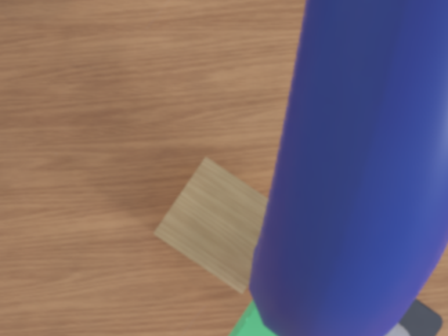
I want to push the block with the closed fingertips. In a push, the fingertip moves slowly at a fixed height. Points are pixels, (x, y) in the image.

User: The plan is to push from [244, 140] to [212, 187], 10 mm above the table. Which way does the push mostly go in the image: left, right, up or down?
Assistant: down

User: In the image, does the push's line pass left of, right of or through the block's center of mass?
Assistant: Left of it

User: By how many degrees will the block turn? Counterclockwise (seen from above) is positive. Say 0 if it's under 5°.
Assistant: 20
